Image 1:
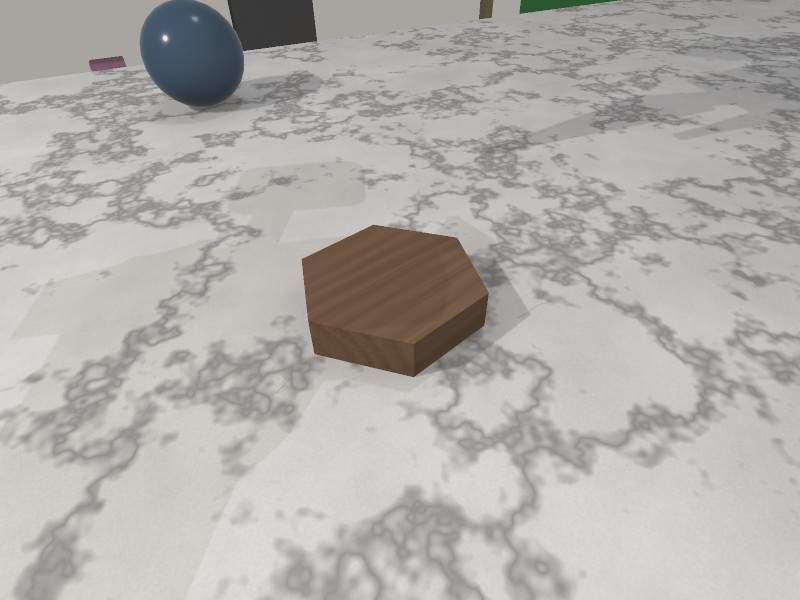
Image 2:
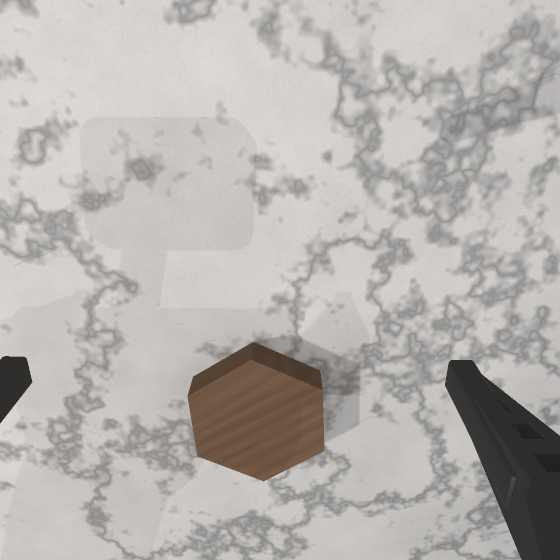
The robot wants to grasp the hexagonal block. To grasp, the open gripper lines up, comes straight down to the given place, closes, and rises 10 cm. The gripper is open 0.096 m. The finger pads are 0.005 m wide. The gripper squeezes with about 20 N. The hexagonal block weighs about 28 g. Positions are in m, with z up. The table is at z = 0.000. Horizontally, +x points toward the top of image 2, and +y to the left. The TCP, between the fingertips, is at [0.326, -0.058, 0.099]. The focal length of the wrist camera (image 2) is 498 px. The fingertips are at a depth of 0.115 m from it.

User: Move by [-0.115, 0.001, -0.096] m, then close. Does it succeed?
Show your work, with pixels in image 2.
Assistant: Open fingertips: [163, 454] and [355, 456]
Their height above the table: 0.003 m
Way in: clear.
The fingers overlap it by 0.012 m from their tips.
They only catch its edge, so the first finger pushes it aside.
Answer: No.

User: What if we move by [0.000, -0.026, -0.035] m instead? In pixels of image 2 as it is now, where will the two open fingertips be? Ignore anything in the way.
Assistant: [173, 303] and [499, 305]
